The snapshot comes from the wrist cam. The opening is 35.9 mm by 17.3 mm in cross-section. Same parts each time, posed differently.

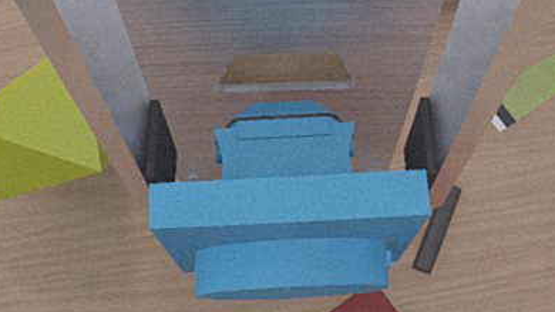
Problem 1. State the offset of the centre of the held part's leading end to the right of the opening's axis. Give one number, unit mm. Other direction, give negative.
-1
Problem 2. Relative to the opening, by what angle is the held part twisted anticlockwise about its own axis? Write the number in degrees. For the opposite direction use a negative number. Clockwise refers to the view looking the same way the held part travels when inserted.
0
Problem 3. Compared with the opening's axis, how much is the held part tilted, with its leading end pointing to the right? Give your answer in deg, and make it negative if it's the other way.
-1
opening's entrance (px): (285, 72)
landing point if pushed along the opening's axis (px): (282, 76)
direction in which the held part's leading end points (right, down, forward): [-0.05, -0.94, 0.32]
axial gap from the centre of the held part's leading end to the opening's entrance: 10 mm

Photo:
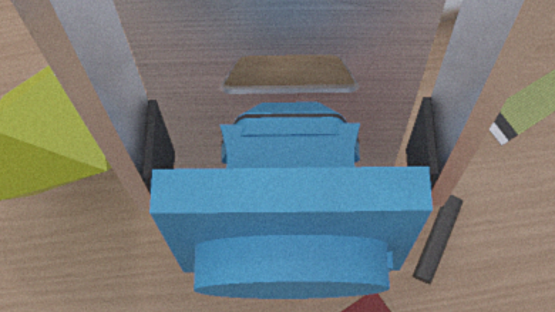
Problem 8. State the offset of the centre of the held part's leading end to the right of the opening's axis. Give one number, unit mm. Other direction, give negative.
0
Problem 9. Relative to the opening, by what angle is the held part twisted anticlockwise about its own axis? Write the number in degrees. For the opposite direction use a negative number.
0
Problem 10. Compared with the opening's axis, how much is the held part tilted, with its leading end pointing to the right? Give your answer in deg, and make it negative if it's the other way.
0
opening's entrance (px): (289, 74)
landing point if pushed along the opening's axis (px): (289, 74)
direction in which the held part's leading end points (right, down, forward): [0.00, -0.92, 0.39]
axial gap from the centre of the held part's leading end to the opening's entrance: 11 mm

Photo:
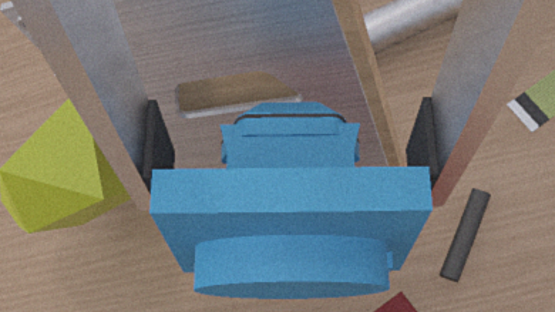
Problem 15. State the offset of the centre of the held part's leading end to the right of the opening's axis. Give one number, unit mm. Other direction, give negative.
16
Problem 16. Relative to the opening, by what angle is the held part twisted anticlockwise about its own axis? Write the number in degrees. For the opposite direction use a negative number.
-15
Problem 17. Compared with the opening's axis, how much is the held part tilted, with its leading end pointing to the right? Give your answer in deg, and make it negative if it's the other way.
0
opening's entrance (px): (230, 94)
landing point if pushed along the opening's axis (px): (289, 75)
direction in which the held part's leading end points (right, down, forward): [0.00, -0.92, 0.39]
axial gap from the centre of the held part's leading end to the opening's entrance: 11 mm

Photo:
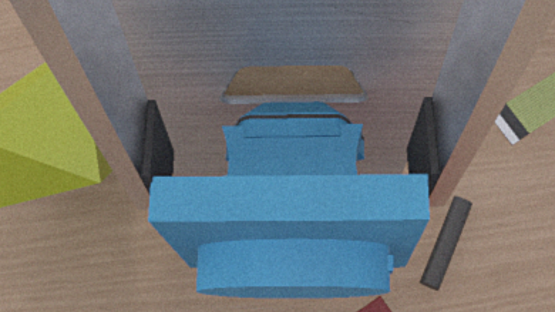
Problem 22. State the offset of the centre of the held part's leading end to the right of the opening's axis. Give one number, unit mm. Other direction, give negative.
0
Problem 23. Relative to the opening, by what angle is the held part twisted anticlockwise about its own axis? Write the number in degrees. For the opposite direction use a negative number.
3
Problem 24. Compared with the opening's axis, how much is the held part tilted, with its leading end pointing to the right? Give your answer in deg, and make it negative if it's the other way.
1
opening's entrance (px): (293, 85)
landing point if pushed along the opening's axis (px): (293, 100)
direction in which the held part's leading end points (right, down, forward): [0.02, -0.94, 0.33]
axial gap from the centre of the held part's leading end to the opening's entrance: 3 mm

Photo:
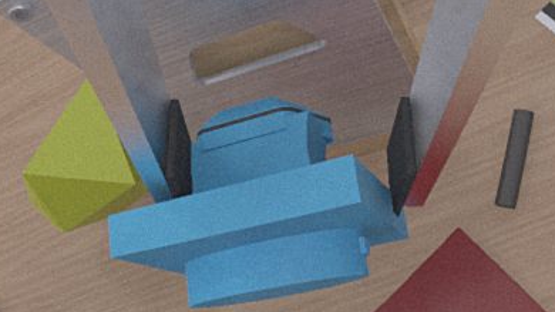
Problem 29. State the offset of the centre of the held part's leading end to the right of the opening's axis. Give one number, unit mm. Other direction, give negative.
-1
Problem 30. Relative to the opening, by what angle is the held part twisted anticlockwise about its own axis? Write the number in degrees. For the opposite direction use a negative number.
0
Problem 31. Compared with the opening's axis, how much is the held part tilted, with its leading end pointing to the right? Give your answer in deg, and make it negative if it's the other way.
0
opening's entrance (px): (248, 51)
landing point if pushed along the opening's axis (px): (245, 58)
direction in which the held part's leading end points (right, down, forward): [-0.13, -0.95, 0.30]
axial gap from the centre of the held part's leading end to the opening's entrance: 16 mm
